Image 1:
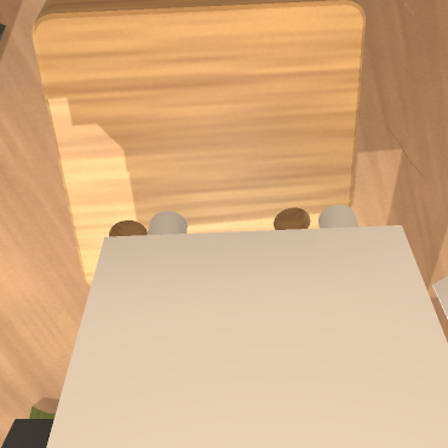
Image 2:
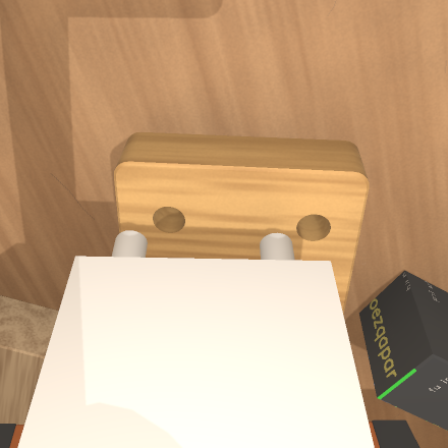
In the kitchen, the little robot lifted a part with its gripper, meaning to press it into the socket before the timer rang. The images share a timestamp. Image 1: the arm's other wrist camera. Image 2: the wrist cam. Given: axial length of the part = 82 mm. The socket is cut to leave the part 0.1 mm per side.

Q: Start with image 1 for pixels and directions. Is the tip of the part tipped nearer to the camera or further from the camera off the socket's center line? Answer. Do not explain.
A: further
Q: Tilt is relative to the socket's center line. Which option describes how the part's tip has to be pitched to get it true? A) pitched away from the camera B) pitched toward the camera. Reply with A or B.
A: B
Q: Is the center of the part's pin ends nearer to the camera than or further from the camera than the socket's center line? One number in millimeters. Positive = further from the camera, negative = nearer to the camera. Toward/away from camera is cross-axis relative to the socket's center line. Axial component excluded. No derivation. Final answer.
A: -3.8
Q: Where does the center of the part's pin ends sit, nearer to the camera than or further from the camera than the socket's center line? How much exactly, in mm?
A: nearer, 3.8 mm
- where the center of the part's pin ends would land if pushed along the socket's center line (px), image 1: [251, 211]
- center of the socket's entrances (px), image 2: [240, 223]
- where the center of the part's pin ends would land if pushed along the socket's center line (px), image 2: [204, 234]
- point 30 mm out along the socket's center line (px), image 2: [236, 302]
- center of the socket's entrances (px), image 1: [211, 228]
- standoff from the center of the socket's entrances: 3.7 mm
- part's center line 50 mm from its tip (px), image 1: [262, 398]
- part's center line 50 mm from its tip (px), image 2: [197, 410]
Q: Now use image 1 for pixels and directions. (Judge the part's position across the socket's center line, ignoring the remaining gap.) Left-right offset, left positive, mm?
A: -10.1 mm
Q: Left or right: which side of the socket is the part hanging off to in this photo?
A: right
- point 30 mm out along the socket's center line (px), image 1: [217, 324]
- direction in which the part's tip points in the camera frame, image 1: [-0.05, -0.47, 0.88]
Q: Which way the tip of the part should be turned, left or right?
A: It should be turned to the left.
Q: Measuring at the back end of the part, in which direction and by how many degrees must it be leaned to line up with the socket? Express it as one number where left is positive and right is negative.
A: -3.3°
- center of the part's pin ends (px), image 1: [253, 221]
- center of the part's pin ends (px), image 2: [203, 242]
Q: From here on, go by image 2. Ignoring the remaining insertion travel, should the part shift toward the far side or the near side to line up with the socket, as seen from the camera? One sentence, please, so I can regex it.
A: It should shift toward the near side.
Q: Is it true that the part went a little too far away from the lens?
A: Yes
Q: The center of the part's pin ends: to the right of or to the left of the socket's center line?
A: left
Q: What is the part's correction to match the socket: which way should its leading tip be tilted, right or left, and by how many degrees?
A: Right, 3.7 degrees
